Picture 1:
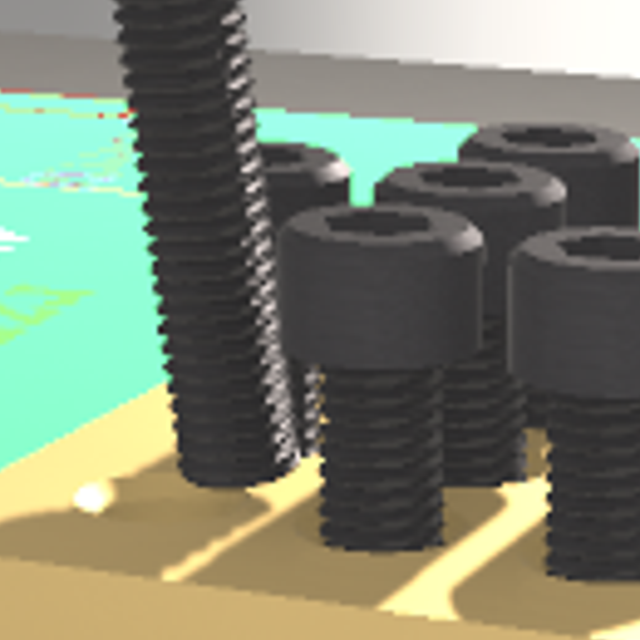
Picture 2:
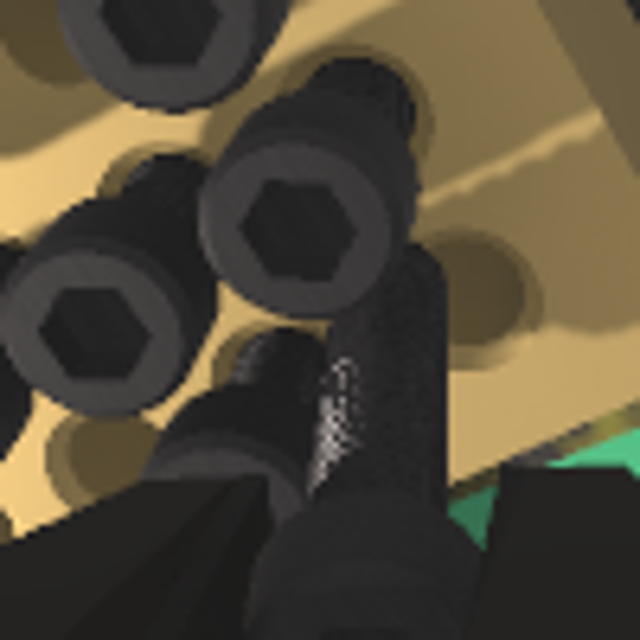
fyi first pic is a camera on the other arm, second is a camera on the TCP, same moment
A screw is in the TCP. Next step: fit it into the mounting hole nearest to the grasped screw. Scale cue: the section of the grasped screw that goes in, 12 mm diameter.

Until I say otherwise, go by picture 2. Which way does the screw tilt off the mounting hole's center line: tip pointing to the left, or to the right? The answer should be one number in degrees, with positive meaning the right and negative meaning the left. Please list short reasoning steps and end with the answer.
Tip at (390, 286)
50 mm back along its center line: (375, 546)
If it were straight, that would be at (295, 546)
The difference has a component of 76.2 px to the right
At about 12.58 px/mm, that's 76.2 / 12.58 = 6.1 mm
Its back end leans asin(6.1 / 50) = 7° that way, so its tip points to the left
Answer: -7
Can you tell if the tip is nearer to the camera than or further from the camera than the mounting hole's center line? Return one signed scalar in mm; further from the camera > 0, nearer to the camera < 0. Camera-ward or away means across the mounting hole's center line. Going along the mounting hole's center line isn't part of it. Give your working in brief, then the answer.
Picture 2: tip at (390, 286), mounting hole at (464, 301)
Picture 1: tip at (241, 468), mounting hole at (164, 497)
Let g be the gap along the axis, d the offset away from picture 2's camera, and s the offset to the right in picture 2
s ≈ -7.6 mm
In picture 2 it looks 0.6 mm out along the axis: 0.44 g + 0.9 d + 0.04 s = 0.6
In picture 1 it looks 2.6 mm out along the axis: 0.96 g + 0.28 d - 0.08 s = 2.6
Solving: g = 2.1 mm, d = 0.0 mm
Answer: 0.0
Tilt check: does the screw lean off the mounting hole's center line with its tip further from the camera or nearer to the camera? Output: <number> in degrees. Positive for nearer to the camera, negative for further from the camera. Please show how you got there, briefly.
If it were straight, the screw would be seen about 26° from end-on
It's seen about 24° from end-on
Its back end leans 26 - 24 = 2° nearer to the camera, so its tip points further from the camera
Answer: -2
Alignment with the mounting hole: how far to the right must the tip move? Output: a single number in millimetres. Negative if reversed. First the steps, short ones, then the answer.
Tip at (390, 286), mounting hole at (464, 301)
Gap along the axis ≈ 2.1 mm
Pushed straight in, it lands at (393, 277)
Its miss has a component of 74.1 px to the left
Scale that way ≈ 9.7 px/mm
Offset = 74.1 / 9.7 = 7.6 mm
Answer: +7.6
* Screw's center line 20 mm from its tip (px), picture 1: (213, 265)
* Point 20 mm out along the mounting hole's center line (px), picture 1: (156, 287)
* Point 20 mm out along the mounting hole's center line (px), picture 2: (438, 390)
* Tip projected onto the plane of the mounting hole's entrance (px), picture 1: (241, 489)
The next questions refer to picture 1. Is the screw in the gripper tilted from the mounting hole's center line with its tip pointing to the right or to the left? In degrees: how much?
Right, 6°
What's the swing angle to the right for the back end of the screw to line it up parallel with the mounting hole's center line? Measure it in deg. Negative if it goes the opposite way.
+6
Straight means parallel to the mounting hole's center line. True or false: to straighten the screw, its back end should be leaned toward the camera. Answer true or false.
false
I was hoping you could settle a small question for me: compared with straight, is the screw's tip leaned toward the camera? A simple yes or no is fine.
No
